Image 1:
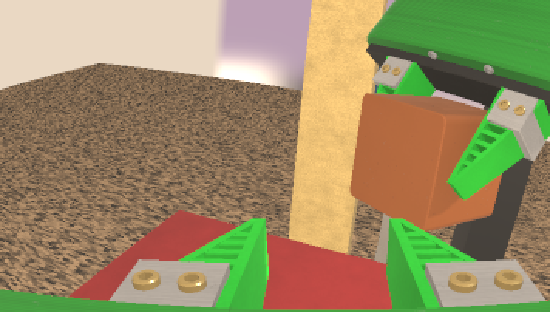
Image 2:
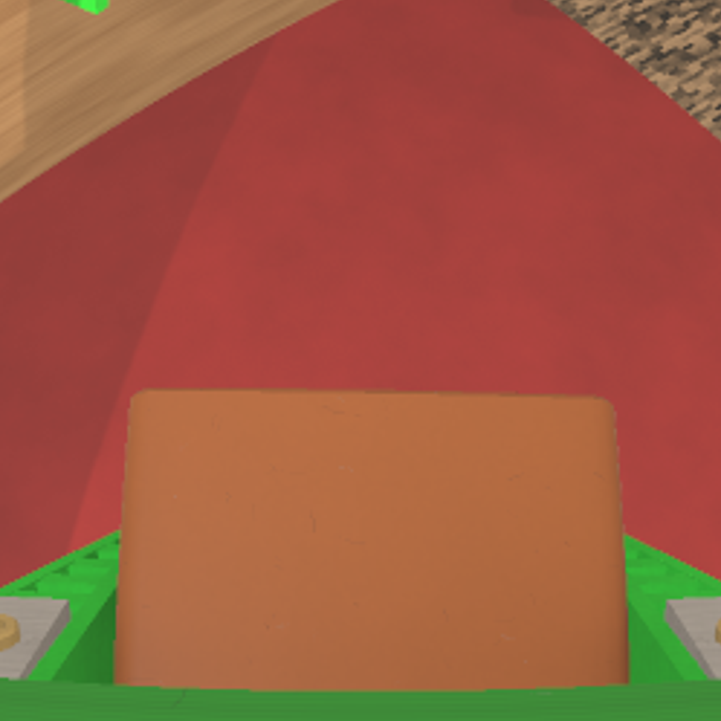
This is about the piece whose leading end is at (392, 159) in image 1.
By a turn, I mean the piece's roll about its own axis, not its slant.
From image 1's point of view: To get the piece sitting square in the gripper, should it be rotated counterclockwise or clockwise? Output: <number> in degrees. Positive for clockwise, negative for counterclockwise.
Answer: 3

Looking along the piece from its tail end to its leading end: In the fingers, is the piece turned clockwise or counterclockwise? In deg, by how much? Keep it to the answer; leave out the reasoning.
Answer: Clockwise, 3 degrees

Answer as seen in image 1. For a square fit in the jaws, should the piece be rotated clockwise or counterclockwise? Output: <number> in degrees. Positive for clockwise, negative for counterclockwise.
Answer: 3

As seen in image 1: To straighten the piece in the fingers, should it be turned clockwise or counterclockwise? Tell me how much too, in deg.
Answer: Clockwise, 3 degrees
